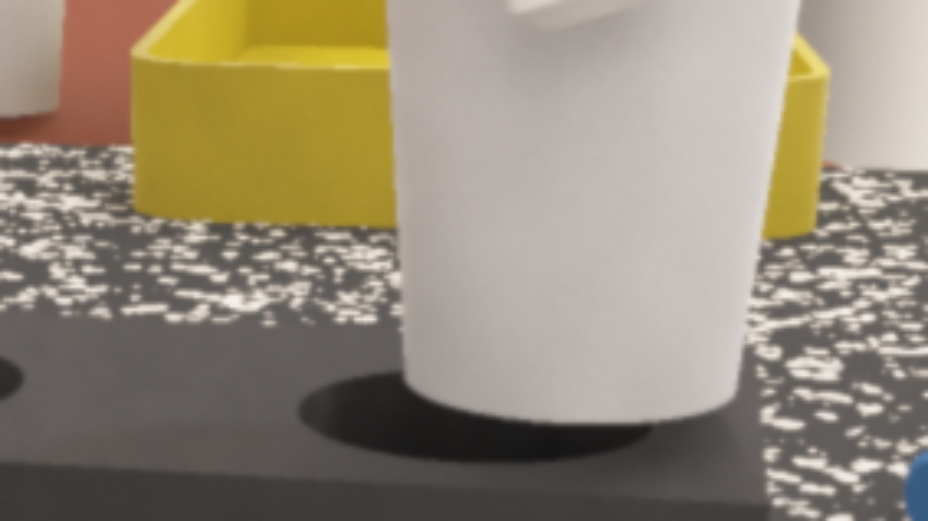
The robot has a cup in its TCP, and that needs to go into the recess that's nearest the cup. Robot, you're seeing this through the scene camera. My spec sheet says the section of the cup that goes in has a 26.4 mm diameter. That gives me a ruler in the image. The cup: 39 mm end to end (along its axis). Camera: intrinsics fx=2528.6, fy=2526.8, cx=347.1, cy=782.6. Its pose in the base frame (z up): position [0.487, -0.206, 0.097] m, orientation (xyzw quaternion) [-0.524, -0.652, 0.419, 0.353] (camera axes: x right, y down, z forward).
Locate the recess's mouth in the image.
(475, 413)

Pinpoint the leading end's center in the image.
(569, 380)

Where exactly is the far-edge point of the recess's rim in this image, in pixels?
(480, 369)

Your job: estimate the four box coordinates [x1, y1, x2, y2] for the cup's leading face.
[405, 343, 733, 423]

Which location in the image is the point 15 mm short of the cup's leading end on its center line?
(580, 191)

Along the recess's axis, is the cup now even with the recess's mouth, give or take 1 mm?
no

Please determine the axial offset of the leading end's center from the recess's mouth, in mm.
3

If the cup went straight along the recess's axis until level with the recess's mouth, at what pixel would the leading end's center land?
(567, 416)

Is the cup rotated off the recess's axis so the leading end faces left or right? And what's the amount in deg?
0 degrees

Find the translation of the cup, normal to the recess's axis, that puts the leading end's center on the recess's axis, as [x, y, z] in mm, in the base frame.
[1.0, -7.3, 0.0]

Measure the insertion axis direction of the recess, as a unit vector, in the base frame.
[0.00, 0.00, -1.00]

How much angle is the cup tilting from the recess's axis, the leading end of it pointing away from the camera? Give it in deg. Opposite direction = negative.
-1

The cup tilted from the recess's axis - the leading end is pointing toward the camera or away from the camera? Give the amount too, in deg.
1 degree toward

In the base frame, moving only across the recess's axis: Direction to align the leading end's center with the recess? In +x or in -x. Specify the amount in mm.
1 mm +x

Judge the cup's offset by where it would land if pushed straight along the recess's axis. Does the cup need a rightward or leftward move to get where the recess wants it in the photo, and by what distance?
Leftward, 7 mm

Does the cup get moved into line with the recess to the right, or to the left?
left
